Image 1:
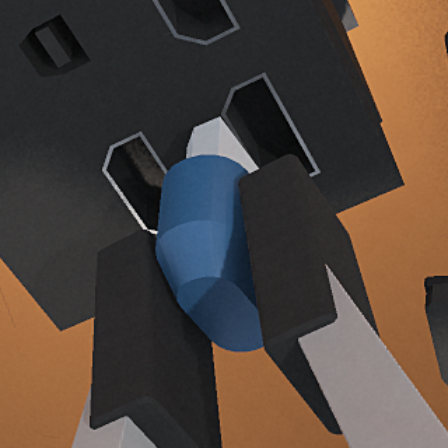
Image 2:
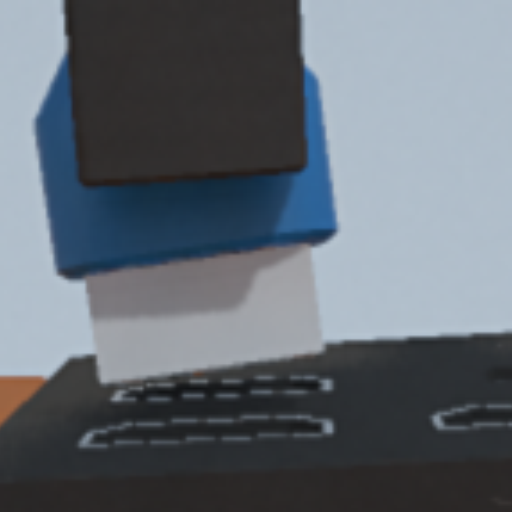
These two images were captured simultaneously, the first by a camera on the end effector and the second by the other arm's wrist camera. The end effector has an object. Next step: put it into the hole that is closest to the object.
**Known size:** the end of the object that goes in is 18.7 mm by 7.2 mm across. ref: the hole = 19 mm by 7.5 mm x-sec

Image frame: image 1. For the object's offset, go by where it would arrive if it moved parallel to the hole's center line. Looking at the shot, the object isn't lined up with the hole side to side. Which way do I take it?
Right

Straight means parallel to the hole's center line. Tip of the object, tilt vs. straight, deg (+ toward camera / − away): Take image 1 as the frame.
7.8°

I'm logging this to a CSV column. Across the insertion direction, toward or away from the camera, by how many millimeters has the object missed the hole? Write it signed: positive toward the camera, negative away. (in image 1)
-1.7

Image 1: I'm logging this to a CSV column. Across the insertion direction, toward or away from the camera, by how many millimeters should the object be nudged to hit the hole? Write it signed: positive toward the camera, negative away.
1.7

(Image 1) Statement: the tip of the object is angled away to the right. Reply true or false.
true

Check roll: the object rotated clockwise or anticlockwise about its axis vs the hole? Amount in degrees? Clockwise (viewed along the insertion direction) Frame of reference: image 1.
Anticlockwise, 3.6°

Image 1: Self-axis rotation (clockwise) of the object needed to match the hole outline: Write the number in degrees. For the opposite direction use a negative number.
3.6
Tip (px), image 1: (230, 166)
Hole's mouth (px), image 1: (267, 135)
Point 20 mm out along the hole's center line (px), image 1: (284, 215)
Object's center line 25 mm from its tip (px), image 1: (226, 296)
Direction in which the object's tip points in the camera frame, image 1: [0.10, -0.67, 0.74]
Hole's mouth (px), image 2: (207, 430)
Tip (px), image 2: (213, 371)
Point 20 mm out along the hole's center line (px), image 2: (191, 177)
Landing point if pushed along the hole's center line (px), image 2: (215, 415)
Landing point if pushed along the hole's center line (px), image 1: (228, 152)
